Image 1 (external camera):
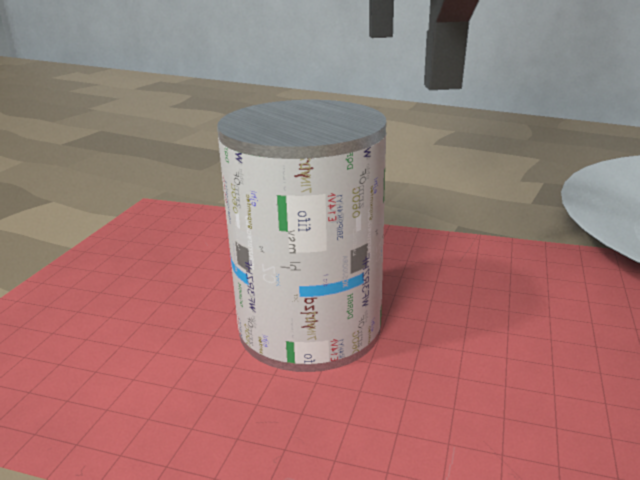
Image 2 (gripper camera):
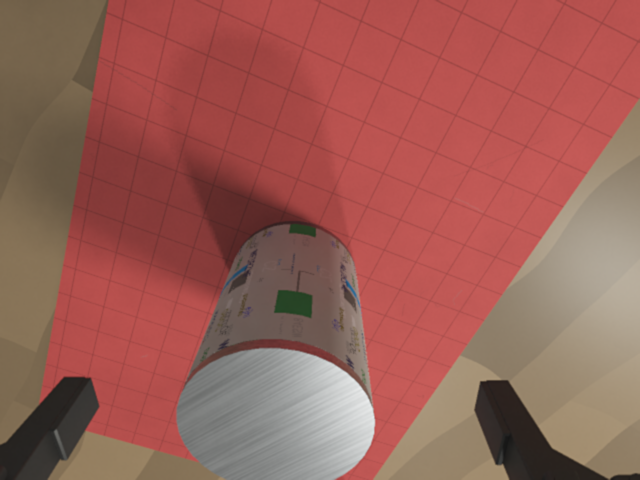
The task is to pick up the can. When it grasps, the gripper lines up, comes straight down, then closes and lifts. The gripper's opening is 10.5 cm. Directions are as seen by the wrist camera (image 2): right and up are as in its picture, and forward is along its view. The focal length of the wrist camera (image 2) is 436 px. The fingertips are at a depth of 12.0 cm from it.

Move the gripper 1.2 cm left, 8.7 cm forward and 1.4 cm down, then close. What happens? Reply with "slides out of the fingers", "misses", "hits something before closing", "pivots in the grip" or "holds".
holds
